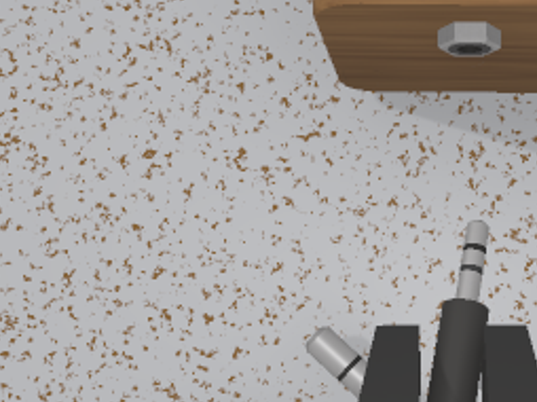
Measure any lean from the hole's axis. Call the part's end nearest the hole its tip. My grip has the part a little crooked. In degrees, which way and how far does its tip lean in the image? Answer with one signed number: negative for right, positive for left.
-8°
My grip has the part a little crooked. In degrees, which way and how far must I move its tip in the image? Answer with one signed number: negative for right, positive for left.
8°
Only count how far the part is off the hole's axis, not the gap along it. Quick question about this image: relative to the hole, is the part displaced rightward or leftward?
It's displaced rightward.
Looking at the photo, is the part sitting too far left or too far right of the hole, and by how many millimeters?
Too far right, 1 mm
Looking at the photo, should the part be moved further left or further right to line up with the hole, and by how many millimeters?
Further left, 1 mm
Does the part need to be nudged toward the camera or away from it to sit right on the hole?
Away from it
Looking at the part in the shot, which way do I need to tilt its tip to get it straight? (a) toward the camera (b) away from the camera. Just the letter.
a
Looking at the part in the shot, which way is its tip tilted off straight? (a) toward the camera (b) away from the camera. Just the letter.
b
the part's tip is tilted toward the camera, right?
no
